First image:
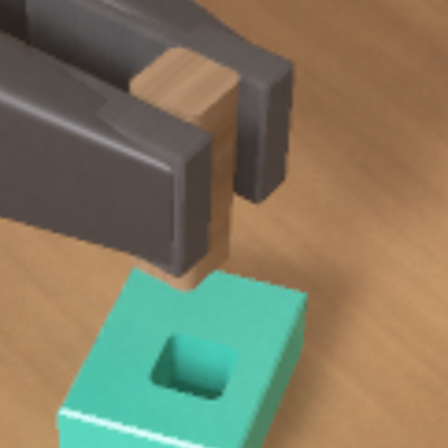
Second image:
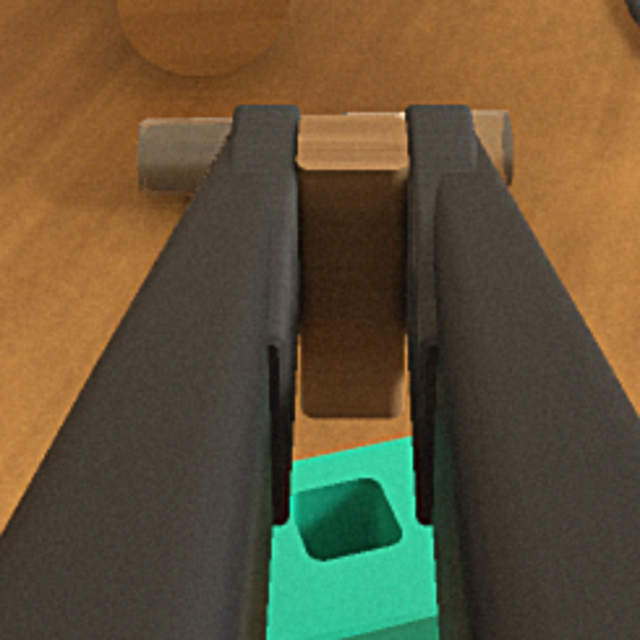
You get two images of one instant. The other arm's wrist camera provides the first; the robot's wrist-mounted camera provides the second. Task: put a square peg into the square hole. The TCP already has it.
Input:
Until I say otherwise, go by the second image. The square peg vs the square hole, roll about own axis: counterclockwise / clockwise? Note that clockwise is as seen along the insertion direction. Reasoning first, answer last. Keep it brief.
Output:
Across its tip, its midline runs from (302, 385) to (403, 385)
Matched to the square hole, that would run from (303, 394) to (400, 375)
So it's rolled about 17° clockwise
Answer: Clockwise
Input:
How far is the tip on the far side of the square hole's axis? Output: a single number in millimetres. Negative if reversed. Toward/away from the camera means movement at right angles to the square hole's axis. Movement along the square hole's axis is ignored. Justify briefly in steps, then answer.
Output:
The second image: tip at (352, 385), square hole at (344, 518)
The first image: tip at (180, 256), square hole at (194, 366)
Let g be the gap along the axis, d the offset away from the second image's camera, and s the offset to the right in the second image
s ≈ 0.7 mm
In the second image it looks 12.1 mm out along the axis: 0.73 g + 0.69 d = 12.1
In the first image it looks 13.6 mm out along the axis: 0.69 g - 0.41 d - 0.6 s = 13.6
Solving: g = 18.9 mm, d = -2.4 mm
Answer: -2.4
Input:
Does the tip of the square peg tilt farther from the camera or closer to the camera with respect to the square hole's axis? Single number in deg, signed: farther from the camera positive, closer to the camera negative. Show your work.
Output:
If it were straight, the square peg would be seen about 51° from end-on
It's seen about 51° from end-on
Its top leans 51 - 51 = 0°
Answer: 0
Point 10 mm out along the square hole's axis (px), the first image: (197, 312)
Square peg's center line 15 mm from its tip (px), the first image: (182, 163)
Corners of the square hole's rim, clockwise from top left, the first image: (171, 331), (242, 349), (219, 402), (145, 382)
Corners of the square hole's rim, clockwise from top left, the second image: (284, 494), (376, 474), (407, 542), (311, 564)
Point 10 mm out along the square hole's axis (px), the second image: (344, 441)
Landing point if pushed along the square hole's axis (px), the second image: (352, 535)
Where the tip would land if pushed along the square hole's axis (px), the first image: (176, 361)
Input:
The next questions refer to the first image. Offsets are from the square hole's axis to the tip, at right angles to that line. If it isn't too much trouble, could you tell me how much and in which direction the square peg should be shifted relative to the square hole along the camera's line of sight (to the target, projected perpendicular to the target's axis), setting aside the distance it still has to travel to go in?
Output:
0.8 mm toward the camera
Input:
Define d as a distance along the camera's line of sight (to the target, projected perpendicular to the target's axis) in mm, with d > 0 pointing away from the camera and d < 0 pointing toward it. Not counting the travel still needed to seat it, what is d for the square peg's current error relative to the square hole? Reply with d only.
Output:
0.8
